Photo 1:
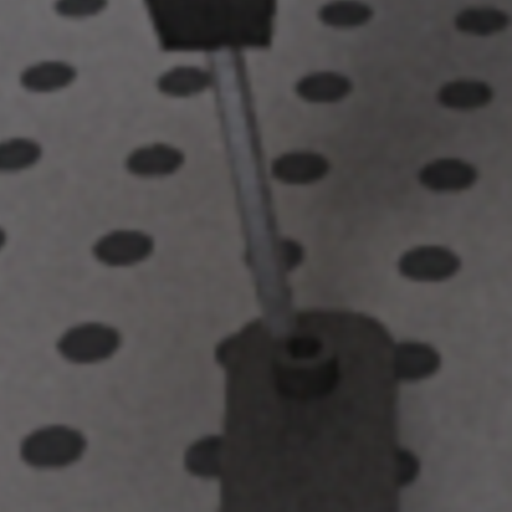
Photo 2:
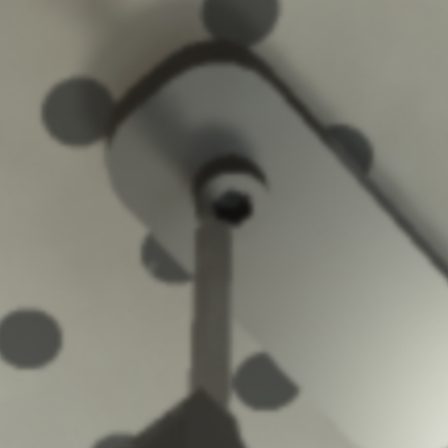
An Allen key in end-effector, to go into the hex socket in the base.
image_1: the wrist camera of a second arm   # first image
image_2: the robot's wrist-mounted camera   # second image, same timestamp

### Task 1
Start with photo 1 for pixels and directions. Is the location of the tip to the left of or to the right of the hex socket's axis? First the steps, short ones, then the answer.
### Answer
Tip at x=281, y=327, hex socket at x=304, y=347
Gap along the axis ≈ 2.9 mm
Pushed straight in, it lands at x=282, y=346
Its miss has a component of 21.7 px to the left
Scale that way ≈ 8.24 px/mm
Offset = 21.7 / 8.24 = 2.6 mm
=> Left
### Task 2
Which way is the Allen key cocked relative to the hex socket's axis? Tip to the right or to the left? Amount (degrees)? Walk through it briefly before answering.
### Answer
Tip at x=281, y=327
30 mm back along its center line: x=238, y=123
If it were straight, that would be at x=267, y=120
The difference has a component of 28.6 px to the left
At about 8.79 px/mm, that's 28.6 / 8.79 = 3.3 mm
Its back end leans asin(3.3 / 30) = 6° that way, so its tip points to the right
=> Right, 6°
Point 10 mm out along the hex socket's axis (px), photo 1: x=300, y=281
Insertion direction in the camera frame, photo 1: [-0.03, 0.71, 0.70]
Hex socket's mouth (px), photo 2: x=232, y=208
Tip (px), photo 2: x=214, y=233
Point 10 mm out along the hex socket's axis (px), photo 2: x=240, y=248
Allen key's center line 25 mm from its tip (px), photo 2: x=211, y=362
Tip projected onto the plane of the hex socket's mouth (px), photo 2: x=212, y=222
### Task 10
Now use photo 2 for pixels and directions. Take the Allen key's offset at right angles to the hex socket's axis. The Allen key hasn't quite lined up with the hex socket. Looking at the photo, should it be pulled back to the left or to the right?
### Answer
It should be pulled back to the right.
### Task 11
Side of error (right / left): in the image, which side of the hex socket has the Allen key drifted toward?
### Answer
Left
